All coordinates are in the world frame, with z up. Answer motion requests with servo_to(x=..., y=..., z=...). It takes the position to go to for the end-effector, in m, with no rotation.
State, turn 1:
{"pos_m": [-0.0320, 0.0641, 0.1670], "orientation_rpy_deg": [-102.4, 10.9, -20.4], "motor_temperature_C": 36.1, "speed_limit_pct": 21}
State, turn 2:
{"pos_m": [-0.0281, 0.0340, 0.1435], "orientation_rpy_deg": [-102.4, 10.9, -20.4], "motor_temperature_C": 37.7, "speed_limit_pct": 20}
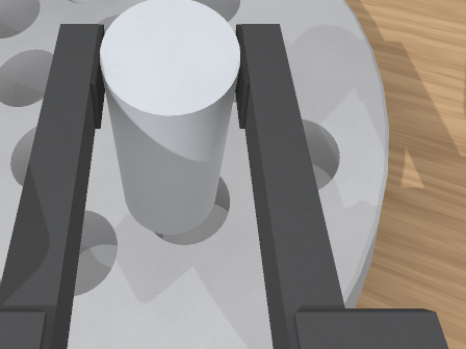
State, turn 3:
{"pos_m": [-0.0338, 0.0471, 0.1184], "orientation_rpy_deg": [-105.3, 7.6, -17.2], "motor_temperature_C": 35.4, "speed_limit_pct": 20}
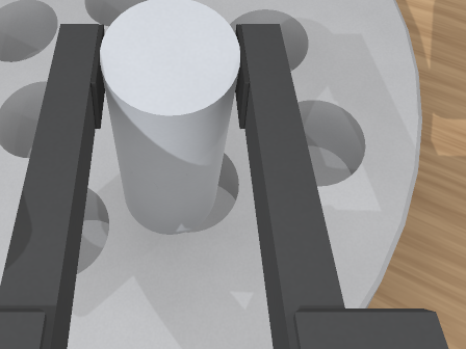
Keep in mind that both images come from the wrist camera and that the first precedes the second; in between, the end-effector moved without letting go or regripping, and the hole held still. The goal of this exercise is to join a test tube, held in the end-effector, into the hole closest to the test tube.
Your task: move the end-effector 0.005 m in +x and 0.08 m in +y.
servo_to(x=-0.0288, y=0.1271, z=0.1184)
